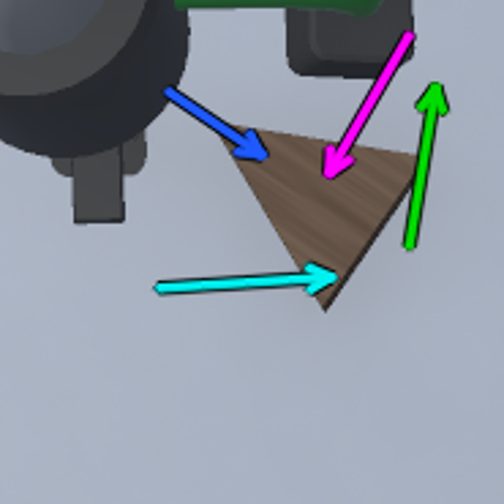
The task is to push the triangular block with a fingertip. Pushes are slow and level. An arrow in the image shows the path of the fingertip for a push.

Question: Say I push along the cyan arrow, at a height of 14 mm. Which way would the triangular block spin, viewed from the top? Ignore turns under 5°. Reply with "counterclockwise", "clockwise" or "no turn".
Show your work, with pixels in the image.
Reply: The push goes from (159, 288) to (331, 277).
In the image, it goes mostly right.
The center of mass is at (321, 199).
The push's line passes below the center of mass.
Pushing right, below the center of mass, turns it counterclockwise.
Answer: counterclockwise
